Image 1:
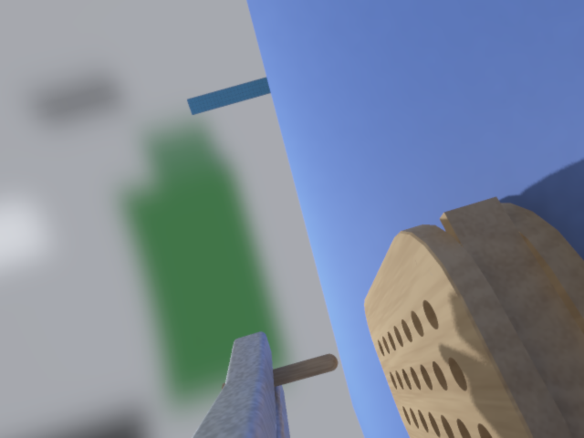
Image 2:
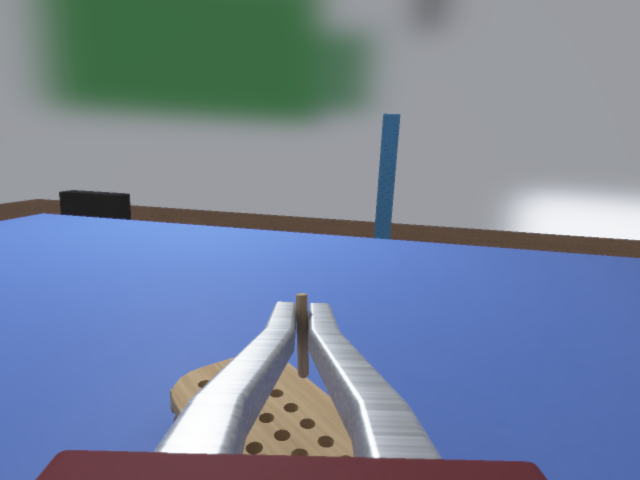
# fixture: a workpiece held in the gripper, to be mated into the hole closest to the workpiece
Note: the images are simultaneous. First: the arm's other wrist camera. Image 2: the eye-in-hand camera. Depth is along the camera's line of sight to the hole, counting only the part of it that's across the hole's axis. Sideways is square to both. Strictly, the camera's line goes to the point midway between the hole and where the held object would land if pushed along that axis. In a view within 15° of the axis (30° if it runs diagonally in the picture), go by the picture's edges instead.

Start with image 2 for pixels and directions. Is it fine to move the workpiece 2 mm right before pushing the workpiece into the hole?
Not yet. Tilt the workpiece's tail end 4° right and 8° toward the camera, pivoting on its tip. Then make that move, and guide it straight in.
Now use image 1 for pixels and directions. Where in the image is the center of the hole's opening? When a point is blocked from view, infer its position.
(406, 330)
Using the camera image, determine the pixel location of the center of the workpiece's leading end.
(337, 360)
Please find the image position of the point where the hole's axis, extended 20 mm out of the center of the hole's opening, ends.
(333, 353)
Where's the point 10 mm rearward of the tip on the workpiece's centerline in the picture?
(301, 370)
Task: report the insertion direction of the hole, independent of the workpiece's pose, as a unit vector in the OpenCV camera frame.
[0.96, -0.28, 0.03]
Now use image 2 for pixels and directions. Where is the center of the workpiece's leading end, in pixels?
(303, 377)
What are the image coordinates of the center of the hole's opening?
(307, 423)
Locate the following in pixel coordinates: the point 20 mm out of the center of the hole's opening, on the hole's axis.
(309, 376)
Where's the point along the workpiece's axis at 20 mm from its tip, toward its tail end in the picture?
(302, 325)
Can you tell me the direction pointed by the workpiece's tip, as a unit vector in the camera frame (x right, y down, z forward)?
[0.02, 1.00, 0.07]
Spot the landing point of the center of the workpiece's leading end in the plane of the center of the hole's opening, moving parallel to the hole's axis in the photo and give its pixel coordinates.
(301, 423)
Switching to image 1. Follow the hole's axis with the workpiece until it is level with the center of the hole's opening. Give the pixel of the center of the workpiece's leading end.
(408, 338)
